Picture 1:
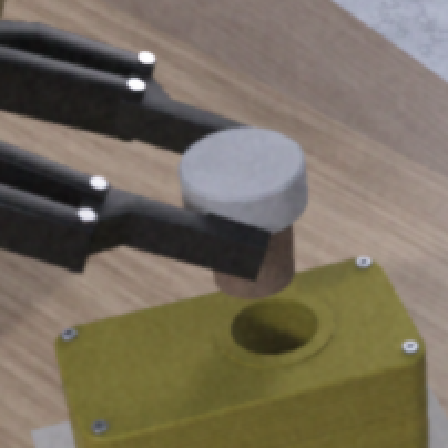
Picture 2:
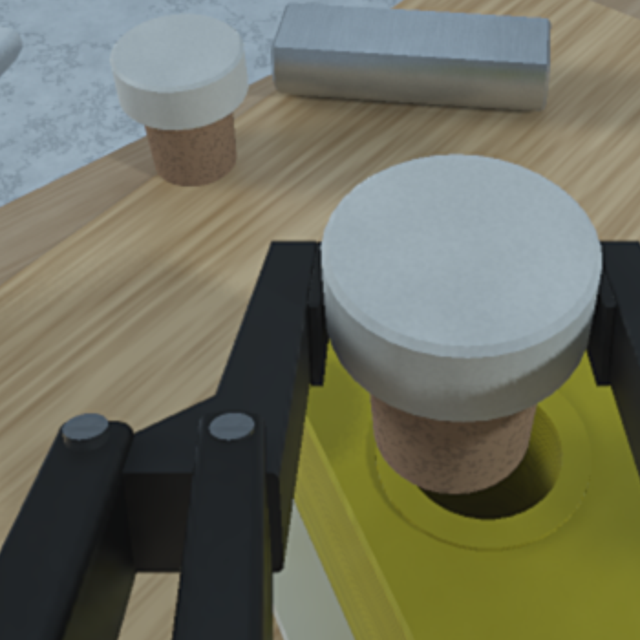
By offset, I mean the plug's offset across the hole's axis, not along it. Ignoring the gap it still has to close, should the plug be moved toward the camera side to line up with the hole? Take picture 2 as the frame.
No

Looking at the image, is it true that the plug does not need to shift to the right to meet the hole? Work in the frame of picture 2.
No
